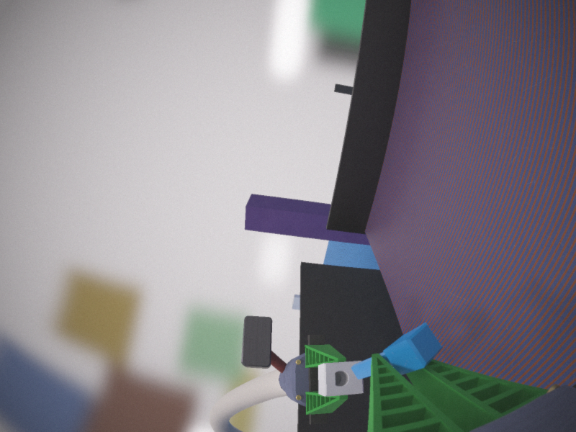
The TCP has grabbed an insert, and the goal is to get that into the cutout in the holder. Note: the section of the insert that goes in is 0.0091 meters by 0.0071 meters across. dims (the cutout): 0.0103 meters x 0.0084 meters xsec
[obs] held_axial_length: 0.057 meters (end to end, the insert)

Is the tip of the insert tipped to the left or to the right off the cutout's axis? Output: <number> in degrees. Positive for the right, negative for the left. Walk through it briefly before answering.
Tip at (358, 371)
50 mm back along its center line: (415, 348)
If it were straight, that would be at (395, 365)
The difference has a component of 23.2 px to the right
At about 2.41 px/mm, that's 23.2 / 2.41 = 9.6 mm
Its back end leans asin(9.6 / 50) = 11° that way, so its tip points to the left
So: -11

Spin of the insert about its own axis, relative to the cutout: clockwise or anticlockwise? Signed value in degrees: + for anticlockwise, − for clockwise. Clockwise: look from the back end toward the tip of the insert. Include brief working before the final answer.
Across its tip, its midline runs from (353, 364) to (362, 378)
Matched to the cutout, that would run from (357, 363) to (358, 379)
So it's rolled about 28° anticlockwise
So: 28

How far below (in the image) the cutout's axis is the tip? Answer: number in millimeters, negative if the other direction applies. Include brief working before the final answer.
Tip at (358, 371), cutout at (340, 378)
Gap along the axis ≈ 29.9 mm
Pushed straight in, it lands at (345, 373)
Its miss has a component of 5.0 px toward the top of the picture
Scale that way ≈ 1.48 px/mm
Offset = 5.0 / 1.48 = 3.4 mm
So: -3.4

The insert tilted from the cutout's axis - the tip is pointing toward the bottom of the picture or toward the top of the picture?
down

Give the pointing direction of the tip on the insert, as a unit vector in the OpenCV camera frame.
[-0.23, 0.64, 0.73]

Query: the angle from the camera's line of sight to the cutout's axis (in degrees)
12°

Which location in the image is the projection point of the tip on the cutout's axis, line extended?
(352, 378)
